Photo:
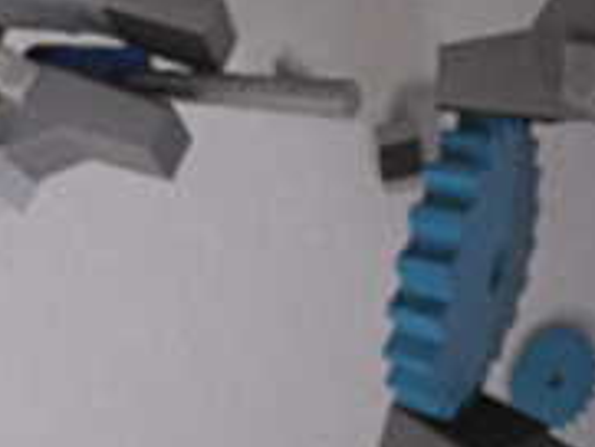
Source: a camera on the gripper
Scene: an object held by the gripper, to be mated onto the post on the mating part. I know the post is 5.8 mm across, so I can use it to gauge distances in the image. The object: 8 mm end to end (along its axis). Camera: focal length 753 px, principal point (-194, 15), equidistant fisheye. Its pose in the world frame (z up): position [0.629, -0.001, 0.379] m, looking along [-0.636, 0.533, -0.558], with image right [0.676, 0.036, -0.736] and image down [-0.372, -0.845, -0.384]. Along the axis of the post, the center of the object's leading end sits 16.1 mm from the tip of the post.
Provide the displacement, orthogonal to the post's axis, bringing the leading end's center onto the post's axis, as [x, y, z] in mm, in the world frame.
[4.9, 17.0, 13.9]

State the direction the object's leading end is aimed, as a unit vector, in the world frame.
[-0.82, 0.48, -0.30]

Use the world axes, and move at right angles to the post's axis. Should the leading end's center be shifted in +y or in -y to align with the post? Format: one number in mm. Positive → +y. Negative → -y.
+17

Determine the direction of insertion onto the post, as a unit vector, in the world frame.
[-0.82, 0.48, -0.30]

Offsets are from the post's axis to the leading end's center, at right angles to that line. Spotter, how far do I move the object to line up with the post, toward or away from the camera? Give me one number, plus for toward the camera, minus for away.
+11 mm

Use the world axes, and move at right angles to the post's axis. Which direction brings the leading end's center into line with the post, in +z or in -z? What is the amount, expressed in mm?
14 mm +z
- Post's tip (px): (352, 99)
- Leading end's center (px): (451, 259)
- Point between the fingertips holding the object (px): (453, 254)
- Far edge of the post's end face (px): (361, 102)
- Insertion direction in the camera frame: [-0.32, 0.01, 0.95]
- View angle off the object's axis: 70.0°
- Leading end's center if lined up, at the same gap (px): (450, 106)
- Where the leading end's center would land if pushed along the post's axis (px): (361, 239)
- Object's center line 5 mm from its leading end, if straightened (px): (481, 265)
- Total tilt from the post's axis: 0.0°
